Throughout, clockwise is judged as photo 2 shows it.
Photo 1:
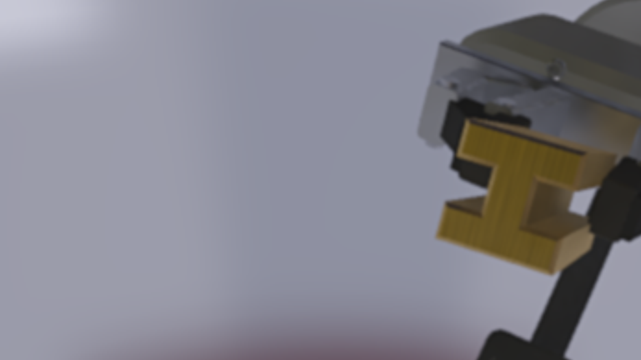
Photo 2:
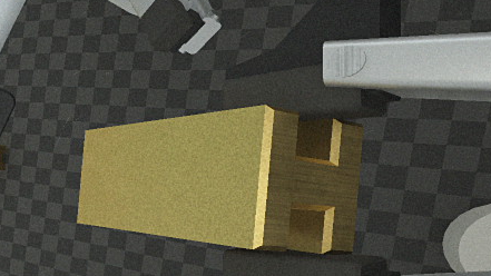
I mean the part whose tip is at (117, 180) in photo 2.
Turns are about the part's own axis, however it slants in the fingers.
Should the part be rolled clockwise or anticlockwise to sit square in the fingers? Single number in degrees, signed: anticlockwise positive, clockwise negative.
5
